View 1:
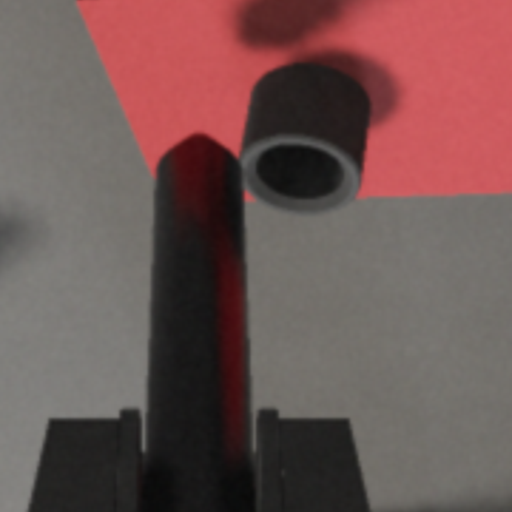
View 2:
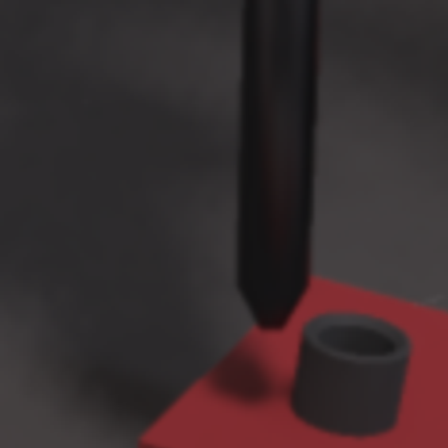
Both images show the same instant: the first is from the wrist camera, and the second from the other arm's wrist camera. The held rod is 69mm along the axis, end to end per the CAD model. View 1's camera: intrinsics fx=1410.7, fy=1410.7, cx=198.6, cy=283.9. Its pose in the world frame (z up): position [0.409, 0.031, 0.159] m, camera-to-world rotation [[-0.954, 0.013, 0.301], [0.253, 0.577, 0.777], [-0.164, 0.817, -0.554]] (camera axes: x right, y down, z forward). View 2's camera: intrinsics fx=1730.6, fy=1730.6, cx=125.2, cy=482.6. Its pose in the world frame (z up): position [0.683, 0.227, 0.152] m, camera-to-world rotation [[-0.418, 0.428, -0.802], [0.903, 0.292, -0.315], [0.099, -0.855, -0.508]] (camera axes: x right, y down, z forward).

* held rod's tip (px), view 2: [271, 329]

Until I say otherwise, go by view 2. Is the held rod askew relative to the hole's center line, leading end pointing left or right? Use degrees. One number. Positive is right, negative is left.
+7
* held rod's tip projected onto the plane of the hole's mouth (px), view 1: [201, 131]
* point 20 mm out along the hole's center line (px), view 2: [380, 209]
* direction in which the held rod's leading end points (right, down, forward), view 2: [-0.01, 0.97, 0.25]
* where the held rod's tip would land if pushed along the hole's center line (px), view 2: [269, 342]

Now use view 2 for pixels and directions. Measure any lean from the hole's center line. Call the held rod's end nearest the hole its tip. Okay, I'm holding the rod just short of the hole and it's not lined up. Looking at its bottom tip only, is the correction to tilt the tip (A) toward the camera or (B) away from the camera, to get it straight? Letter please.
B

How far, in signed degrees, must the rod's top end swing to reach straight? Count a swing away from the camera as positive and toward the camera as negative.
-15°
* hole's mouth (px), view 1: [298, 178]

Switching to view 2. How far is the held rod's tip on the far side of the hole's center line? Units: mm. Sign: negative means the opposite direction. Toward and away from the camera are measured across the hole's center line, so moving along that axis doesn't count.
-7.6
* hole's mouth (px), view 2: [357, 334]
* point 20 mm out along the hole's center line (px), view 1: [278, 304]
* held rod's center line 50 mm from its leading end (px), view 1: [199, 437]
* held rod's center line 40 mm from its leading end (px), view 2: [280, 46]
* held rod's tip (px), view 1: [199, 143]
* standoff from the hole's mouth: 2.1 mm

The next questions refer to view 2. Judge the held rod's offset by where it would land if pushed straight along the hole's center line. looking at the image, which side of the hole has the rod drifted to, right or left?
left

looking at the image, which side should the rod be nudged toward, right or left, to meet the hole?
right

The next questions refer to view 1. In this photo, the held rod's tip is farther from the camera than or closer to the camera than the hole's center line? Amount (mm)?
closer, 6.0 mm

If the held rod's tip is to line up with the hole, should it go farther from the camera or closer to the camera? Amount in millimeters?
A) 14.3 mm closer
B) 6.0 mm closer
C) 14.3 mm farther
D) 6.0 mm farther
D
